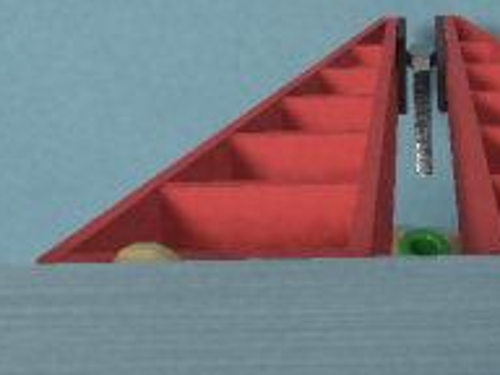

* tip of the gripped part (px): [424, 173]
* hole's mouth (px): [424, 244]
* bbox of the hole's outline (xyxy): [410, 235, 437, 254]
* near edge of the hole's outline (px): [423, 253]
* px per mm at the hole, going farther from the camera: 4.0
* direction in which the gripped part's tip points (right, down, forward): [0.05, 0.83, 0.56]
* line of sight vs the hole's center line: 49°
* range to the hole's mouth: 18.3 cm
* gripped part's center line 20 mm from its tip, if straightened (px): [434, 72]
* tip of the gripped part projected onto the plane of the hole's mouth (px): [421, 206]

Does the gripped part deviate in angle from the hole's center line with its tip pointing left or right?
right

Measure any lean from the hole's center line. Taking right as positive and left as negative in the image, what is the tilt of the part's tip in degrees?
6°

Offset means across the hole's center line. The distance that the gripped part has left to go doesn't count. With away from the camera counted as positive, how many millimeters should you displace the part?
-10.0 mm

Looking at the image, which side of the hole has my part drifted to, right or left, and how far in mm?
Left, 1.1 mm

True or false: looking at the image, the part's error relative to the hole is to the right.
False
